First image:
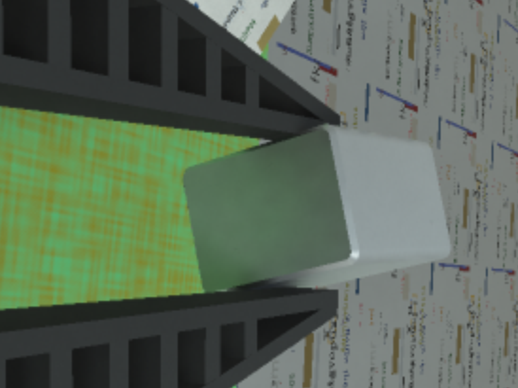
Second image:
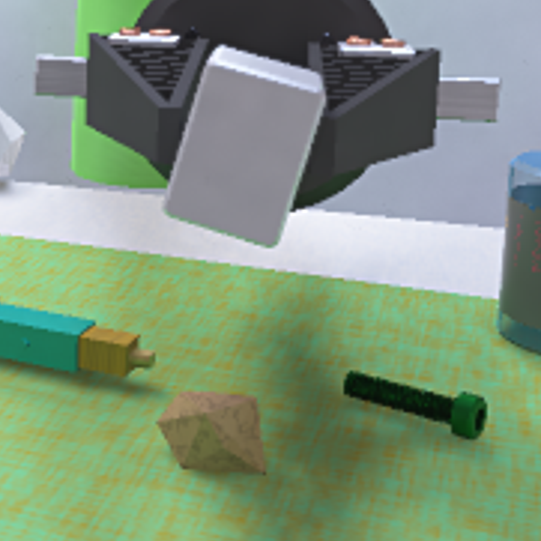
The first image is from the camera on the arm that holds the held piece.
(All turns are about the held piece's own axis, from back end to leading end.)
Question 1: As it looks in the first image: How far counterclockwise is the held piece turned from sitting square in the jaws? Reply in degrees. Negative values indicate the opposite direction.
14
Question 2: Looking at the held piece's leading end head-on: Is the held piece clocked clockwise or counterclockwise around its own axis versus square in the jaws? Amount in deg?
14° clockwise
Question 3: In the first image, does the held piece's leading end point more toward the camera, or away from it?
away
